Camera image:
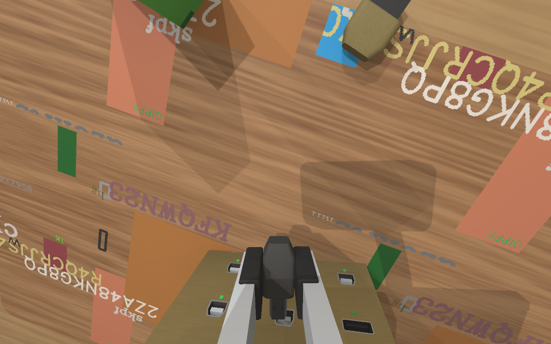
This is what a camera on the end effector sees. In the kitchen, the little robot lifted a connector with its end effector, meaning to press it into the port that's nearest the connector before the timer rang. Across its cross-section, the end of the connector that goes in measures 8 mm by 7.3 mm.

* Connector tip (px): (278, 313)
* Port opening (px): (284, 317)
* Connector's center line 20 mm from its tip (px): (278, 273)
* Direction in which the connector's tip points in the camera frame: [-0.01, 0.99, 0.13]
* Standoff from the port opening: 0.4 cm
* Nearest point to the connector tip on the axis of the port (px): (284, 310)
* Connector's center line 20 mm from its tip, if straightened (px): (278, 278)
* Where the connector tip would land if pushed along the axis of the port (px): (278, 320)
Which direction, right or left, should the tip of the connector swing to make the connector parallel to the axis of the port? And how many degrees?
0 degrees
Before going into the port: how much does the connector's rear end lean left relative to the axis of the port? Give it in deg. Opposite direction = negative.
0
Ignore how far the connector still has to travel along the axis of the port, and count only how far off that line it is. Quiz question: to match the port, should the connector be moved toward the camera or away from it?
Away from it
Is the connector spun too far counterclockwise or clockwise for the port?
Counterclockwise
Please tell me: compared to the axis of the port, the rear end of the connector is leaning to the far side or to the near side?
Far side
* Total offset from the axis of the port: 0.4 cm
